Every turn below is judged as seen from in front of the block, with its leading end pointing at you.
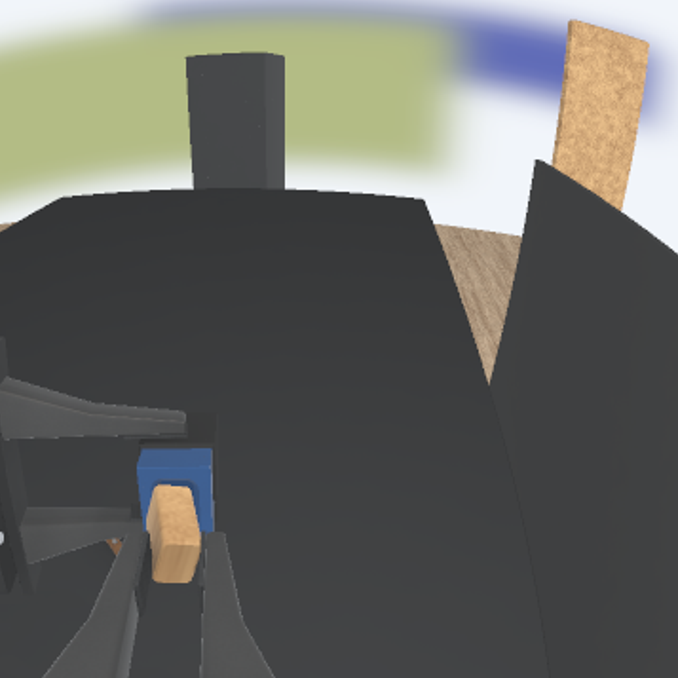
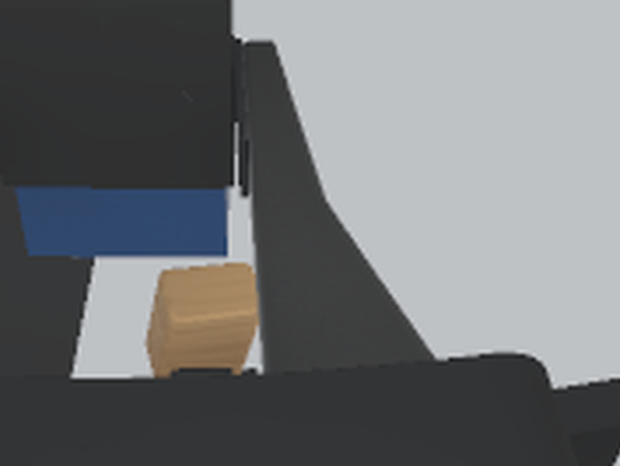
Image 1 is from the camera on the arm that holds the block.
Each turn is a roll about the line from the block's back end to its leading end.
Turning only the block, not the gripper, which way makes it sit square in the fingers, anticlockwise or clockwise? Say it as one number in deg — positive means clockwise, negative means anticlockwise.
+17
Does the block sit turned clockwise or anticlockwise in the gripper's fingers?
anticlockwise
